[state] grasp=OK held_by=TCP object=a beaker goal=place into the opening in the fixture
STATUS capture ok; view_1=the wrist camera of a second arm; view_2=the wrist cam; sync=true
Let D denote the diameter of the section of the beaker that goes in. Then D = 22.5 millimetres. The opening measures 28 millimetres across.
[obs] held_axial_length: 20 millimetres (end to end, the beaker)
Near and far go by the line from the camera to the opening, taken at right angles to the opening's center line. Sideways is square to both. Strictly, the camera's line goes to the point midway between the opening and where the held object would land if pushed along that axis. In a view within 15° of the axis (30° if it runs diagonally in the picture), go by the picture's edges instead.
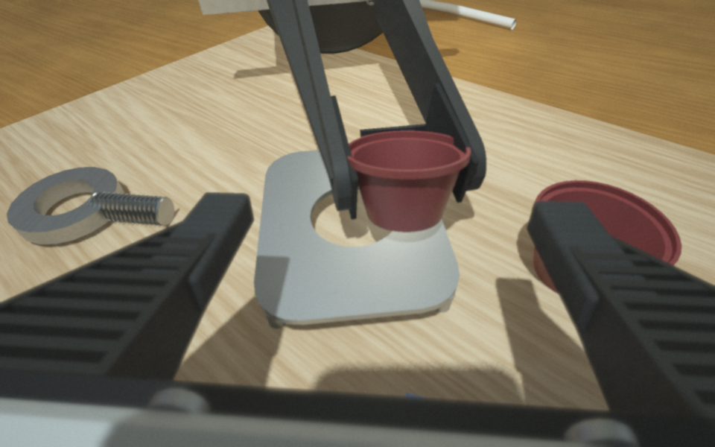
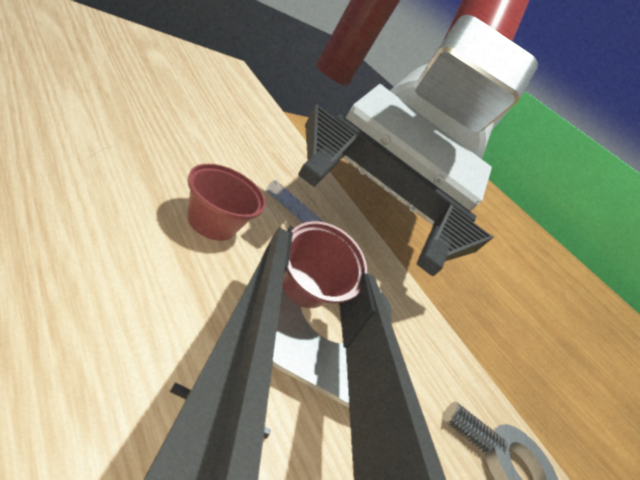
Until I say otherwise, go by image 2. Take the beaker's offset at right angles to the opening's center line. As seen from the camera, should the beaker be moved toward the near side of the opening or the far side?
near

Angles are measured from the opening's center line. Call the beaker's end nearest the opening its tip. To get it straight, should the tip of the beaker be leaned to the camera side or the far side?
Lean it 16° to the camera side.

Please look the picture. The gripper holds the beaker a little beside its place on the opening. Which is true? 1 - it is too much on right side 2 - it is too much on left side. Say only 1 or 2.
2

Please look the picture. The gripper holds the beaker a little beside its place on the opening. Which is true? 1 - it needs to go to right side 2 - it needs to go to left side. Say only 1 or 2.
1

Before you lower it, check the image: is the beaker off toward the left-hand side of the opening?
Yes
